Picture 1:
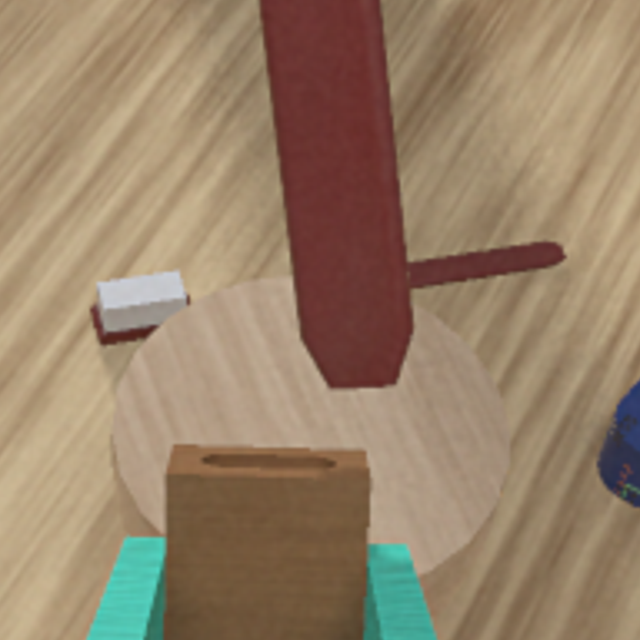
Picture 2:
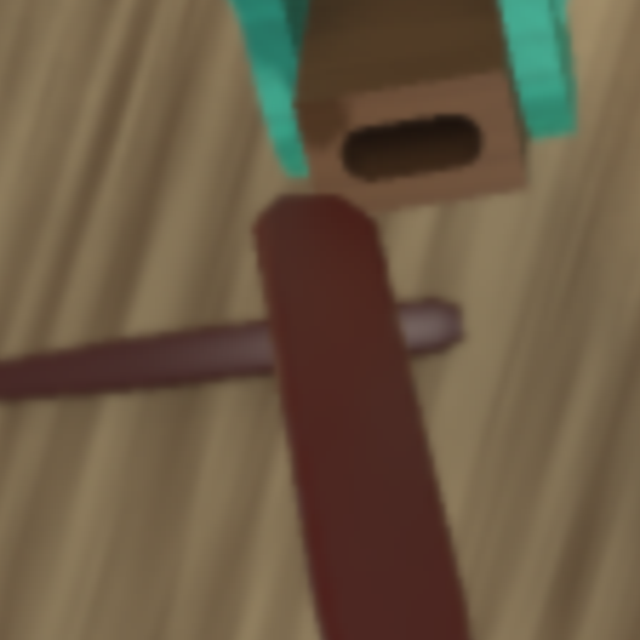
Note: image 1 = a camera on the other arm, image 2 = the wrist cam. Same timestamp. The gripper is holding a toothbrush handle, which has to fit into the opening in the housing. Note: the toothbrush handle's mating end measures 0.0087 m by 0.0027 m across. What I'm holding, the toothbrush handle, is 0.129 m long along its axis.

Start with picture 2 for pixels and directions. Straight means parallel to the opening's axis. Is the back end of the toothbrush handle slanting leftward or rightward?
It slants rightward.
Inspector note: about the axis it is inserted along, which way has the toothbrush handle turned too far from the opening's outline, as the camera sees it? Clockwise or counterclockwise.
clockwise
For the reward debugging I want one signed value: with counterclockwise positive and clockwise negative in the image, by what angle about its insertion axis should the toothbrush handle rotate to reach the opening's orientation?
17°
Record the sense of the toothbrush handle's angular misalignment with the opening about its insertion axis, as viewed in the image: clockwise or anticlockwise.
clockwise
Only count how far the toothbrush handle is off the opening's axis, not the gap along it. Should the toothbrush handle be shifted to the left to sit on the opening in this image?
No
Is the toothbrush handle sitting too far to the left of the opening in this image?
Yes
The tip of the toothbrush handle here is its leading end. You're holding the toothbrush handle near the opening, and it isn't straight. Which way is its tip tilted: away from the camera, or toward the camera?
away
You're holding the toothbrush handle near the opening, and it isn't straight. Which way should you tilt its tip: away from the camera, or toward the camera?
toward
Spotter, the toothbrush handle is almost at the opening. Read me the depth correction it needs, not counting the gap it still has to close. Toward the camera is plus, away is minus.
+2.5 mm
